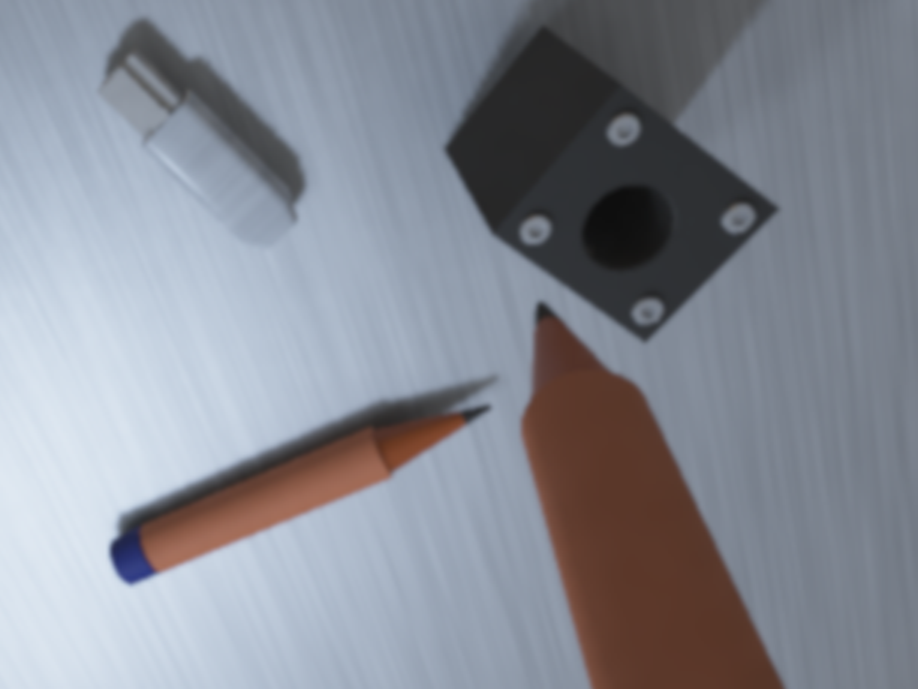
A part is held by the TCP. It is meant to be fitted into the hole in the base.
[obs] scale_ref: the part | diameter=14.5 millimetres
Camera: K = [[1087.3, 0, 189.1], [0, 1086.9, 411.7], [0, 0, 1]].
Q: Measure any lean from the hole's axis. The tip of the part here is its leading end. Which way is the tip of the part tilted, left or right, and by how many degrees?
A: Right, 3.4 degrees

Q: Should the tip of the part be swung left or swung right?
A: It should be swung left.

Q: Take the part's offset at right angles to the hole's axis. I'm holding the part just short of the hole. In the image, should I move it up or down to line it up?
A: down

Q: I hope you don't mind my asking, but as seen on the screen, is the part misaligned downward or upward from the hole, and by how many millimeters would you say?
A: Upward, 7.8 mm

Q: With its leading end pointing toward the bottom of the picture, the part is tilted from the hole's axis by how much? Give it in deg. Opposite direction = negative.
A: -3.0

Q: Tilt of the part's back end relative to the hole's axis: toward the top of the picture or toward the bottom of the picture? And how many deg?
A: Down, 3.0°
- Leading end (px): (540, 305)
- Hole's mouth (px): (628, 227)
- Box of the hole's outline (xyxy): [584, 185, 674, 268]
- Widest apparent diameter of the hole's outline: 95 px
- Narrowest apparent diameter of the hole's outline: 78 px
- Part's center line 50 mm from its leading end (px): (624, 529)
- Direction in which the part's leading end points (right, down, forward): [0.10, -0.53, 0.84]
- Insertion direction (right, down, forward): [0.04, -0.49, 0.87]
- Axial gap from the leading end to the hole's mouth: 54.7 mm
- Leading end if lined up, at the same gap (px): (747, 360)
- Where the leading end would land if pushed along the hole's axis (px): (469, 184)
